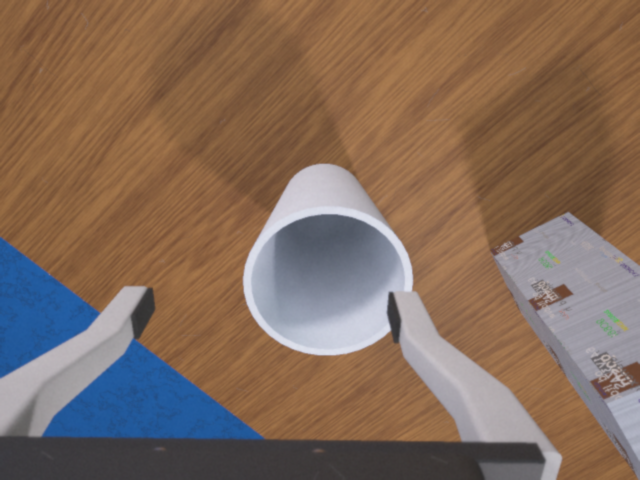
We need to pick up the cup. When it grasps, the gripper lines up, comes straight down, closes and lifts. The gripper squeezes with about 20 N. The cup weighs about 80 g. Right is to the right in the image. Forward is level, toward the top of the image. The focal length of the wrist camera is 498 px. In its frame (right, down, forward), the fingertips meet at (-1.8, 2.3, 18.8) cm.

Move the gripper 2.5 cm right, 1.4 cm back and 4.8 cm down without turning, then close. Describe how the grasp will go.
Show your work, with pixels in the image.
Open fingertips: (240, 272) and (424, 275)
Their height above the table: 10.6 cm
Way in: clear.
The fingers overlap it by 0.8 cm from their tips.
Width at the pads: 7.7 cm
Once gripped, the pads press on it head-on.
Weight: about 80 g
Center of mass: (325, 235), 0.4 cm horizontally from the middle of where it's gripped
The pads can hold that.
Answer: It's held firmly, and lifts cleanly.

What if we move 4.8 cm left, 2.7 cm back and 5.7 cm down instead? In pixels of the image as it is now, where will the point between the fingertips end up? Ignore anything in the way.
(187, 287)

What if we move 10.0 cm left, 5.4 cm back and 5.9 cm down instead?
(95, 331)

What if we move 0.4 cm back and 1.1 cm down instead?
(274, 294)

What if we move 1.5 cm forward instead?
(269, 263)
